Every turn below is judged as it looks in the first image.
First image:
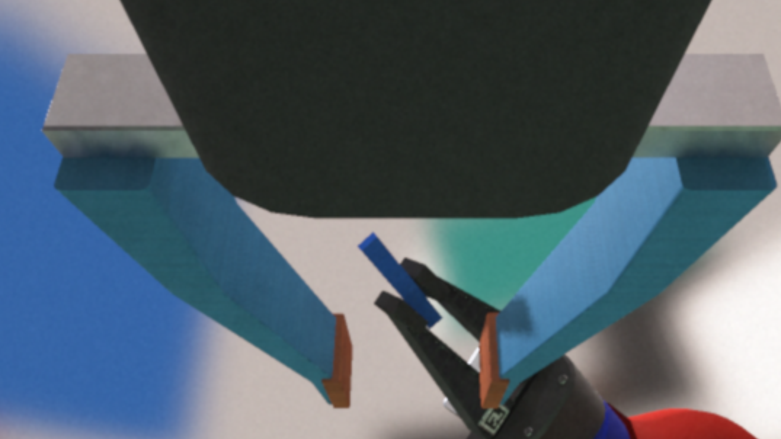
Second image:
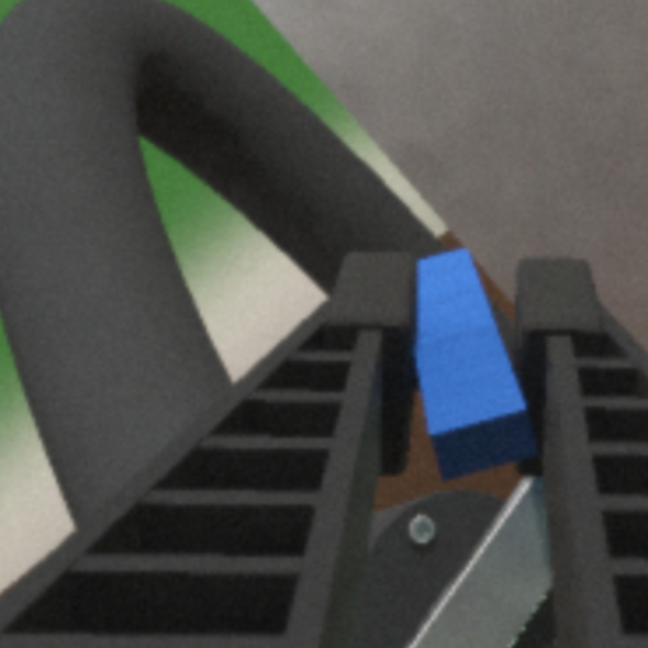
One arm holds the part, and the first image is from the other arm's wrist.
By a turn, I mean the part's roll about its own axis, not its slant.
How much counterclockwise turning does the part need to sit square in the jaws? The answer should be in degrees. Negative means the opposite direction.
+15.7

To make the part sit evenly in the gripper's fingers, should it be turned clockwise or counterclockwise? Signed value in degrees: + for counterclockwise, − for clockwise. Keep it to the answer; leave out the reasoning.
+15.7
